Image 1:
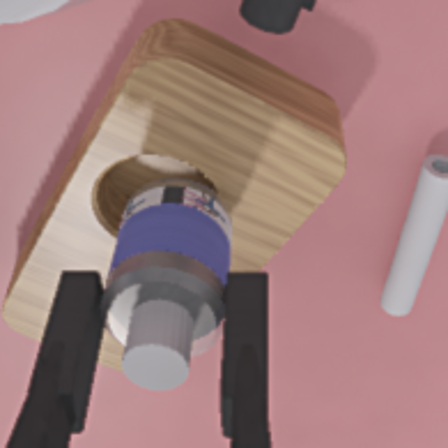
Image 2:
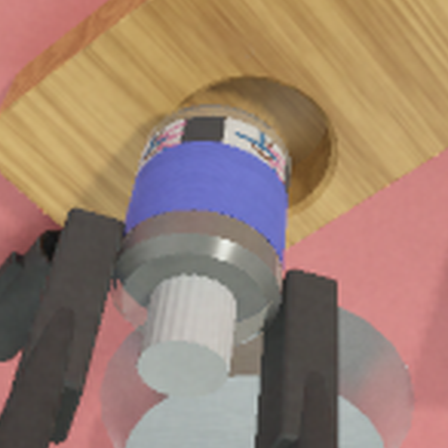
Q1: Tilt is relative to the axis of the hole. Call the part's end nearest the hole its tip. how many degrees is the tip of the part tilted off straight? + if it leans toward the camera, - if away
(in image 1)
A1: -7°
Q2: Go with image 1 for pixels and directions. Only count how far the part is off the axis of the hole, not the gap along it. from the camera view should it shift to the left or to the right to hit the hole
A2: to the left
